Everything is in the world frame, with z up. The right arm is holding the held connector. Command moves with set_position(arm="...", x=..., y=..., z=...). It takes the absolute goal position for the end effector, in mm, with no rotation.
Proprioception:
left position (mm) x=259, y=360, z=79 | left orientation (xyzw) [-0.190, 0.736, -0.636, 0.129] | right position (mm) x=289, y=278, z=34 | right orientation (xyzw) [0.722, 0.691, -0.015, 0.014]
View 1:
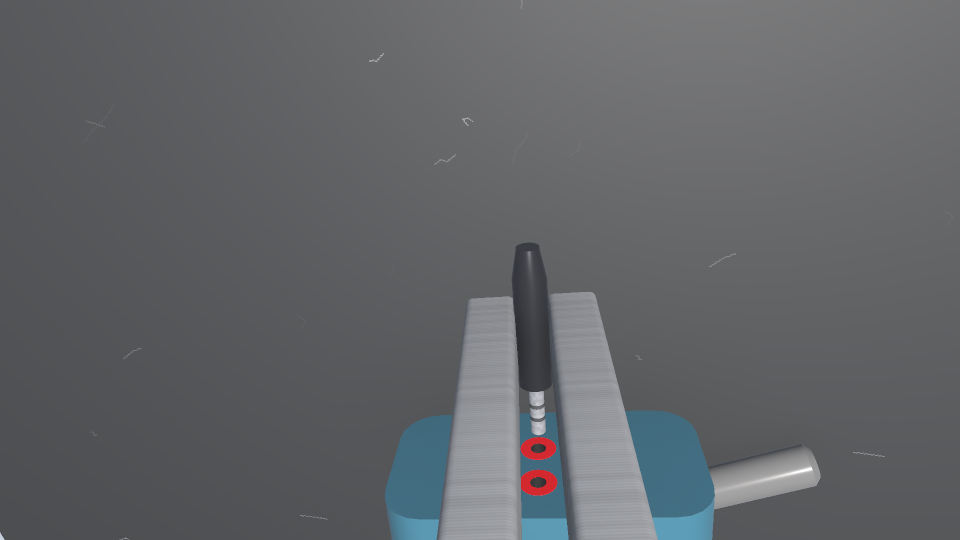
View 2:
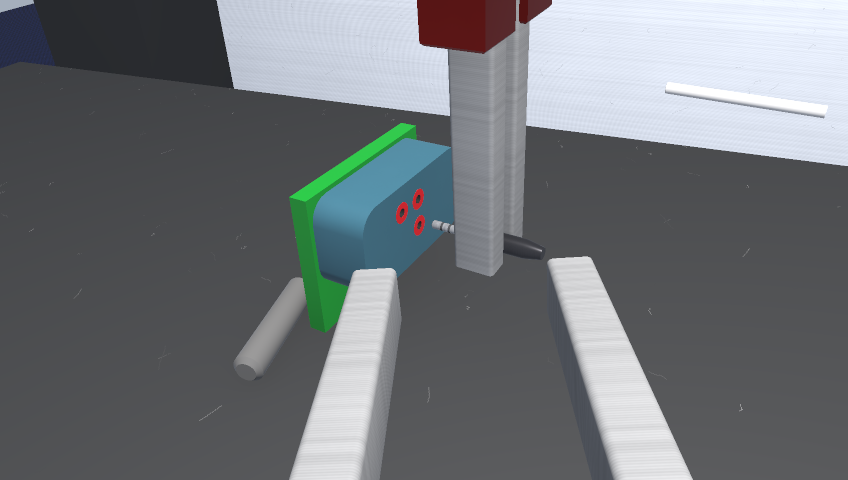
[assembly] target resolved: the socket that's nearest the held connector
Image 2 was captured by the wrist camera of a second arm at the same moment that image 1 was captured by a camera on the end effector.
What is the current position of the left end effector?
x=259, y=360, z=79

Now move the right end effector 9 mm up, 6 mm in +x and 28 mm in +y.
set_position(arm="right", x=295, y=306, z=43)
